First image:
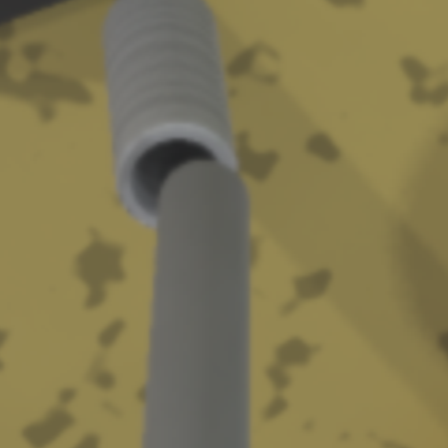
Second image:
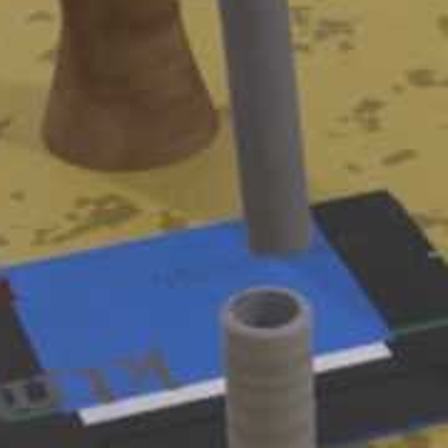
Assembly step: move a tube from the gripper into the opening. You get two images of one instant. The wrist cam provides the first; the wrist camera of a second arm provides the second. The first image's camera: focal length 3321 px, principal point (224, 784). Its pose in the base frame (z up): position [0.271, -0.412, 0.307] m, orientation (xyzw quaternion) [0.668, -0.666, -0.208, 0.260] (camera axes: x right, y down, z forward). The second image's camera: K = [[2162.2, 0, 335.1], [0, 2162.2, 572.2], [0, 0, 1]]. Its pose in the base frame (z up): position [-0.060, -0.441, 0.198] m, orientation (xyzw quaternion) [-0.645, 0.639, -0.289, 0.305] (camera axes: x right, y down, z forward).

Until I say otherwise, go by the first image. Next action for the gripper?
Tilt the tube's back end 3° right and 10° away from the camera, pivoting on its leading end. Move the tube 2.0 mm left and 1.6 mm away from the camera. Then slide it straight in.
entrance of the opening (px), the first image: (177, 180)
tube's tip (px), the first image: (204, 203)
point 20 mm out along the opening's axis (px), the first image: (191, 306)
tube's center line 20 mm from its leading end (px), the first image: (201, 293)
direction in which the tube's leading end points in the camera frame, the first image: [0.01, -0.49, 0.87]
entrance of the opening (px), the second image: (266, 309)
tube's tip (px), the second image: (280, 243)
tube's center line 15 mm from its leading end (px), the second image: (265, 110)
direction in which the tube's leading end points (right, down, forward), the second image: [0.09, 0.86, 0.51]
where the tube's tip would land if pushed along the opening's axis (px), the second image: (282, 300)
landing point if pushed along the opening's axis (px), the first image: (198, 160)
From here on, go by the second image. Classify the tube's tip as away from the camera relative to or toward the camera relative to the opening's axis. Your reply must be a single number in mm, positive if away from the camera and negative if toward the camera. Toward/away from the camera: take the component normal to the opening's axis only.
1.7
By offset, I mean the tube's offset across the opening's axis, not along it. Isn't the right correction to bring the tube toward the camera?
Yes
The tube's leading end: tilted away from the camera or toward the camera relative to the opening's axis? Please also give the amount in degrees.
10° toward
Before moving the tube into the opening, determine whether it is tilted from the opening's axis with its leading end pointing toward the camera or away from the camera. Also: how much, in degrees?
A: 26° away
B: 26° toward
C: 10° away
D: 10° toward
D
